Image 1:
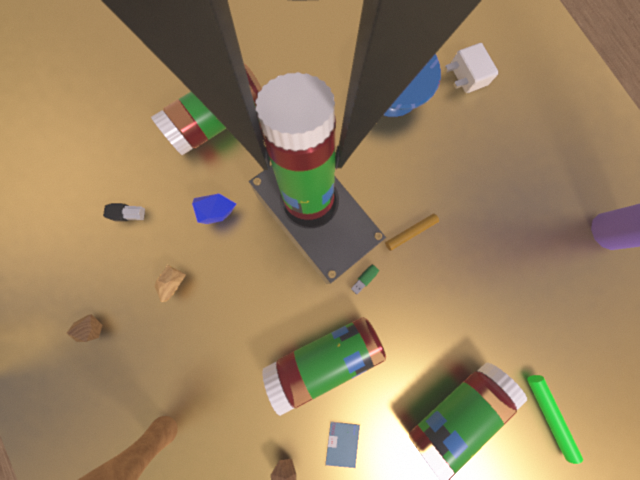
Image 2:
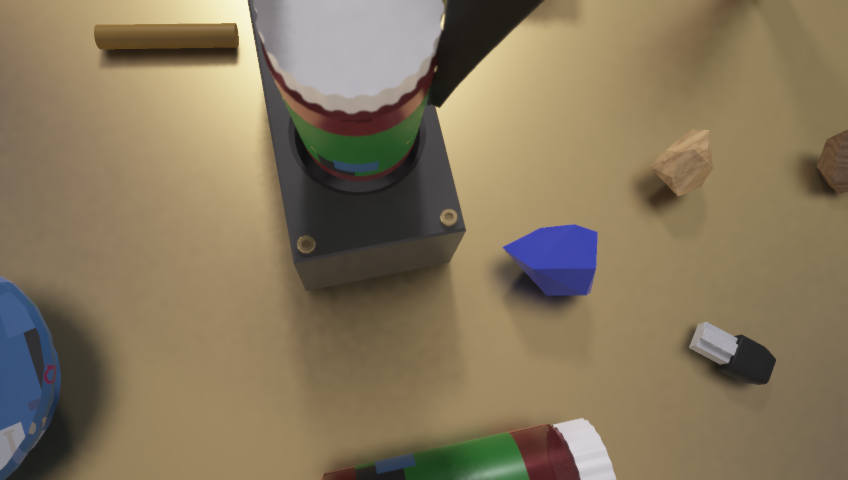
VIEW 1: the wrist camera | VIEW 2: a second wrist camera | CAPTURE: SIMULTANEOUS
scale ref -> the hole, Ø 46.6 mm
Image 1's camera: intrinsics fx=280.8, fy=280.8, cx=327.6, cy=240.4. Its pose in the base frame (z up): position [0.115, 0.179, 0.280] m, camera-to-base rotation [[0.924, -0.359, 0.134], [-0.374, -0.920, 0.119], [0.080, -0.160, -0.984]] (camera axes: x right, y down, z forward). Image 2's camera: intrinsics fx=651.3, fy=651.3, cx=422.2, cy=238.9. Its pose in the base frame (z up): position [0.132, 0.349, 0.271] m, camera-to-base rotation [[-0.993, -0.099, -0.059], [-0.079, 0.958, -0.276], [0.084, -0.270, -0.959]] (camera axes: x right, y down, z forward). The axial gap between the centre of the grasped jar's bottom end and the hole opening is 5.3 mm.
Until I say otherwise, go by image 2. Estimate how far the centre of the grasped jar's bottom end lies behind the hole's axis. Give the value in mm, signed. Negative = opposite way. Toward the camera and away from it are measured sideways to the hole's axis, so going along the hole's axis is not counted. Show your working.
Image 2: bottom at [359, 125], hole at [357, 130]
Image 1: bottom at [308, 197], hole at [309, 199]
Let g be the gap along the axis, d the offset away from image 2's camera, and s the offset to the right in image 2
s ≈ 0.6 mm
In image 2 it looks 1.9 mm out along the axis: 0.42 g + 0.91 d = 1.9
In image 1 it looks 1.6 mm out along the axis: 0.3 g - 0.81 d - 0.5 s = 1.6
Solving: g = 5.3 mm, d = -0.4 mm
So: -0.4
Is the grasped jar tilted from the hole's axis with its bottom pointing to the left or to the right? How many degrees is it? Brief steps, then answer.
Bottom at [359, 125]
50 mm back along its center line: [355, 81]
If it were straight, that would be at [357, 49]
The difference has a component of 2.6 px to the left
At about 3.52 px/mm, that's 2.6 / 3.52 = 0.7 mm
Its back end leans asin(0.7 / 50) = 1° that way, so its bottom points to the right
So: right, 1°
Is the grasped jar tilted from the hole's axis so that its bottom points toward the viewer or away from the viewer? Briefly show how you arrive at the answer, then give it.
If it were straight, the grasped jar would be seen about 26° from end-on
It's seen about 14° from end-on
Its back end leans 26 - 14 = 12° toward the viewer, so its bottom points away from the viewer
So: away
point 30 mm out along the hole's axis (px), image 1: [310, 187]
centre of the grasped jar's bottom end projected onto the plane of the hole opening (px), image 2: [359, 131]
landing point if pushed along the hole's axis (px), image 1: [308, 199]
